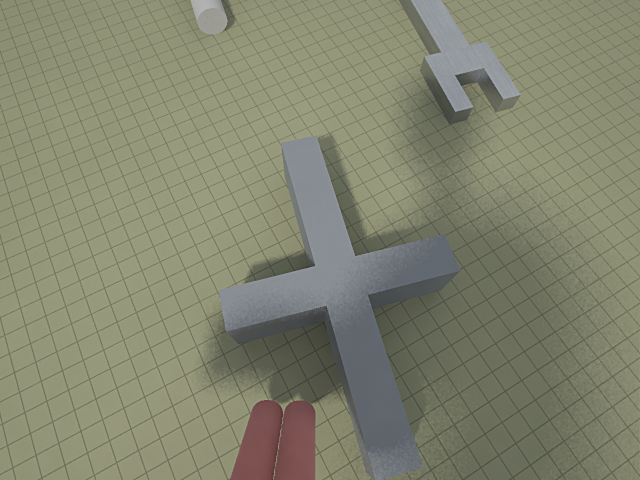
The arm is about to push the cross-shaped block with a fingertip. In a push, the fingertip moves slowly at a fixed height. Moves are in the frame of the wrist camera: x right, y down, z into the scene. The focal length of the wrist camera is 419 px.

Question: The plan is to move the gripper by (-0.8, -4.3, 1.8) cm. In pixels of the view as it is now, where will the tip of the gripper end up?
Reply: (266, 284)

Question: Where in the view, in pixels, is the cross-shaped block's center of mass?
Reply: (339, 290)

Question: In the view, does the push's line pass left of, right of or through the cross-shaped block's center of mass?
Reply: Left of it

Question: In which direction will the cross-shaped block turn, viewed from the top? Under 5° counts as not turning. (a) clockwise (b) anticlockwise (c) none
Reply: a

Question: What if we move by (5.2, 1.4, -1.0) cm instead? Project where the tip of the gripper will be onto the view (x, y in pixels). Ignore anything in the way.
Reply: (440, 467)

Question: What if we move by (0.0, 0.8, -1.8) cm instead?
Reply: (278, 460)

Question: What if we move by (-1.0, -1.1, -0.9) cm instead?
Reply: (251, 389)
